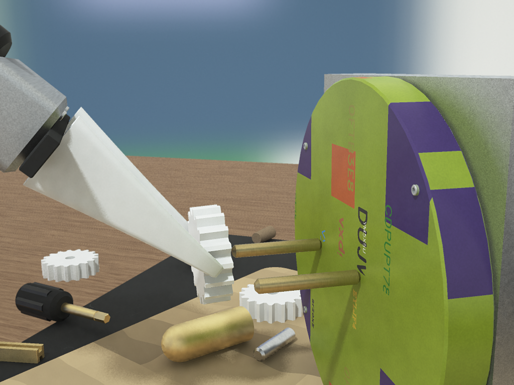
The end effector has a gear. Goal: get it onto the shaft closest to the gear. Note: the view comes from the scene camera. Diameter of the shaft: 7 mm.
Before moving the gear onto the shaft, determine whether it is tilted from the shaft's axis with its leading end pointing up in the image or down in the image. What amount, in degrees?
3° up
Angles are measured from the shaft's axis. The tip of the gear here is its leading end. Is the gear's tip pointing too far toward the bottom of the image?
No
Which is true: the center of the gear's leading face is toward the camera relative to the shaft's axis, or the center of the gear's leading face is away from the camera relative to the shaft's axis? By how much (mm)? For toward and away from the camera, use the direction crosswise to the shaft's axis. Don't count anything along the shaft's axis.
Hard to tell from this view: probably between 10.0 mm toward and 3.0 mm away. A closer look or another angle would help.
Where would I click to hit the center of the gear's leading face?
[222, 252]
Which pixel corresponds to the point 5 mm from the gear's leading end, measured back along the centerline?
[213, 253]
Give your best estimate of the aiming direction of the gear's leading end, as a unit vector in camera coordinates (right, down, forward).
[0.96, -0.11, 0.24]
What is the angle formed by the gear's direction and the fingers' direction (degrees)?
44
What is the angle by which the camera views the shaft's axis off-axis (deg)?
80
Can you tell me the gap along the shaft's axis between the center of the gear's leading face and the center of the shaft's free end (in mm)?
5.2
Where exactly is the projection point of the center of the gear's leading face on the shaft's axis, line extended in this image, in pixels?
[222, 252]
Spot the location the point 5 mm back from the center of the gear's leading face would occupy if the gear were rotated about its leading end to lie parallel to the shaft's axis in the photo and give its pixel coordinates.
[213, 253]
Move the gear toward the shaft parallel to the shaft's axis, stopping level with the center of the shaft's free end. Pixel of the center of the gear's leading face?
[232, 251]
